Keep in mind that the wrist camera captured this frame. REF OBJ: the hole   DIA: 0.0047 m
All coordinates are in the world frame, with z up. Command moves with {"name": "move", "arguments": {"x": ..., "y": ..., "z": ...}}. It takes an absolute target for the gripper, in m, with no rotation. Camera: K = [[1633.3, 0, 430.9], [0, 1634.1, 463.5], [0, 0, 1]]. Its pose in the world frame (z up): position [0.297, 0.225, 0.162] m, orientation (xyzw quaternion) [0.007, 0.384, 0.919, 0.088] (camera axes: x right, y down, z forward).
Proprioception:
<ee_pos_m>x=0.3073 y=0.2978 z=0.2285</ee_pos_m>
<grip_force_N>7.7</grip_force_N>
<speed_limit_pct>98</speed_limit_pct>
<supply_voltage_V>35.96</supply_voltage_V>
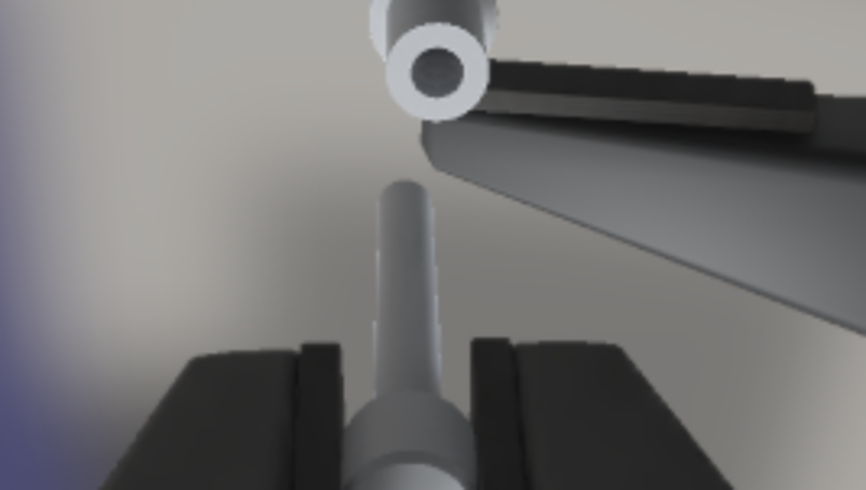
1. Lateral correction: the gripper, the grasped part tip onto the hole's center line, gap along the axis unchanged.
{"name": "move", "arguments": {"x": 0.3045, "y": 0.2987, "z": 0.2258}}

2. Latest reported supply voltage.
35.96 V
